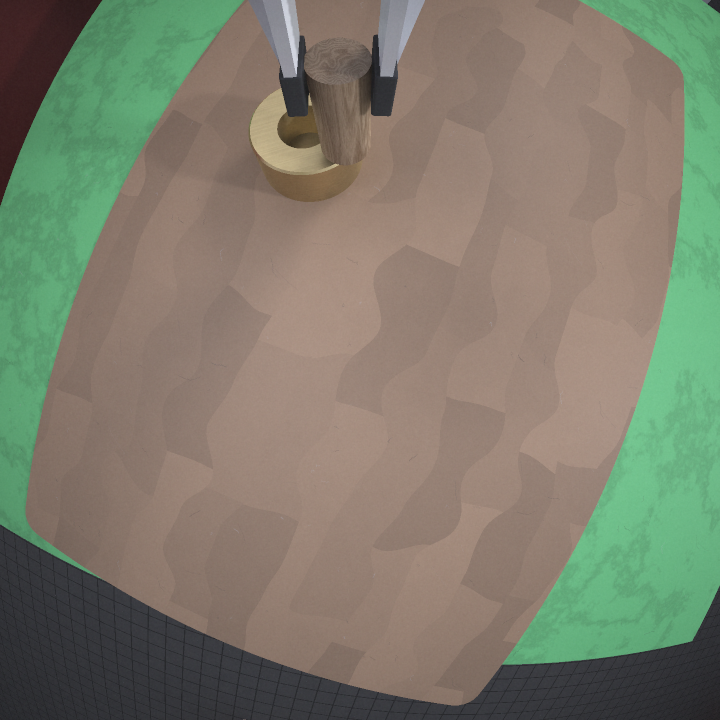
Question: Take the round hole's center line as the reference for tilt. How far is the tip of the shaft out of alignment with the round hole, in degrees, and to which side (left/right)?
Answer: 2 degrees, right

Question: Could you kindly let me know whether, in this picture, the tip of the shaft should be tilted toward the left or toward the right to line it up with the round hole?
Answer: The tip should be tilted toward the left.

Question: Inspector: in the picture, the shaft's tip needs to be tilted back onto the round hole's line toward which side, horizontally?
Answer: Left

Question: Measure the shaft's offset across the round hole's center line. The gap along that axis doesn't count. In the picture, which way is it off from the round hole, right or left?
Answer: right

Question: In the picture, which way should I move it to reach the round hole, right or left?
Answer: left

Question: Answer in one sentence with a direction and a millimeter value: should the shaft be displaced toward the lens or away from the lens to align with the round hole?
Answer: It should be displaced 18 mm away from the lens.
